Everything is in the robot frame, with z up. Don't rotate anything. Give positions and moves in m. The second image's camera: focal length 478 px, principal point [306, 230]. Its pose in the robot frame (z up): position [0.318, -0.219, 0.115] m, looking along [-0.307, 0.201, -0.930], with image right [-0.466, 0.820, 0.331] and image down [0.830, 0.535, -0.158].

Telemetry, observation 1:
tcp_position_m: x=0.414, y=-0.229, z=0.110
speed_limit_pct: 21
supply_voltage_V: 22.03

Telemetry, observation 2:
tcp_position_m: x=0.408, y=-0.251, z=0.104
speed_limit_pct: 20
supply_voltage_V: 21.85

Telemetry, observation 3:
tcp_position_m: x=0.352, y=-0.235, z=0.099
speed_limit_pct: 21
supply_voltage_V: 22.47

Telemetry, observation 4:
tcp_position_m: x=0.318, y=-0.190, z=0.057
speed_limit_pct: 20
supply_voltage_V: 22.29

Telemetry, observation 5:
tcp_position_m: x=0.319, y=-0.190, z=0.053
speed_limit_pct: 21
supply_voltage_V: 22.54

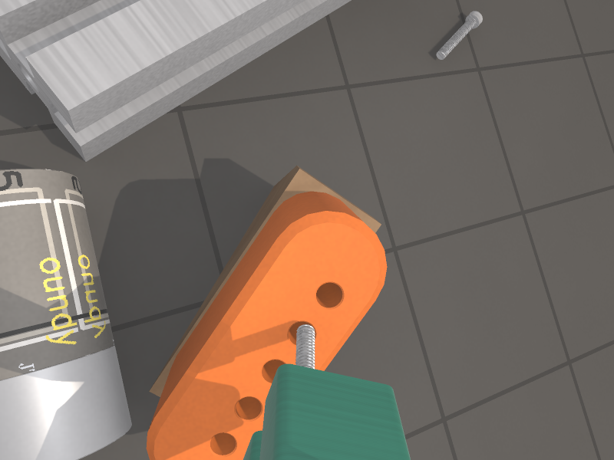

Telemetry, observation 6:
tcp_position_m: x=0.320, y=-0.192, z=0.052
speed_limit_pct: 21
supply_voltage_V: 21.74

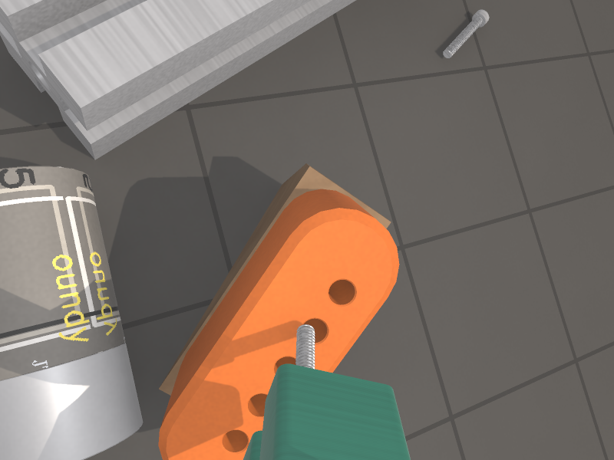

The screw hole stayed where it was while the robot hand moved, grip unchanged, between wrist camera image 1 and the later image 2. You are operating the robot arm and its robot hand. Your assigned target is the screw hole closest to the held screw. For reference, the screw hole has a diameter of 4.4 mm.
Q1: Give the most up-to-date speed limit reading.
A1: 21%
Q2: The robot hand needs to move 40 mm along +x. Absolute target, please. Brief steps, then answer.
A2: Now at x=0.320, y=-0.192, z=0.052
Move by x=0.040, y=0.000, z=0.000
x: 0.320 + 0.040 = 0.360
y: -0.192 + 0.000 = -0.192
z: 0.052 + 0.000 = 0.052
Final answer: x=0.360, y=-0.192, z=0.052
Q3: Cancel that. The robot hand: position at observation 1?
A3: x=0.414, y=-0.229, z=0.110
